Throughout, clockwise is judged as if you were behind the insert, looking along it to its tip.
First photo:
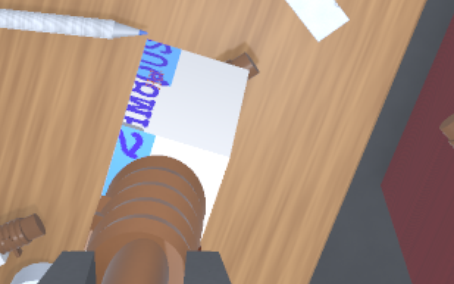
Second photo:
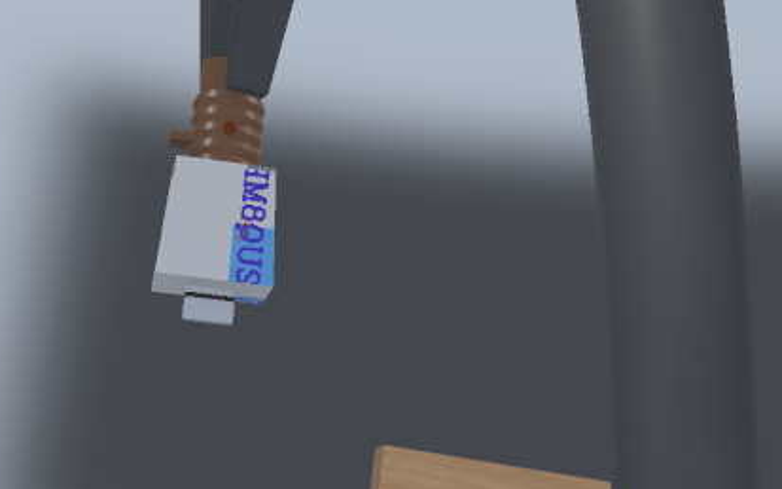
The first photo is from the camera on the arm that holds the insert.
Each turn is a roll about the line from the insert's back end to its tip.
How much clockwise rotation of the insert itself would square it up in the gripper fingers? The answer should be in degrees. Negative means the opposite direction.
-17
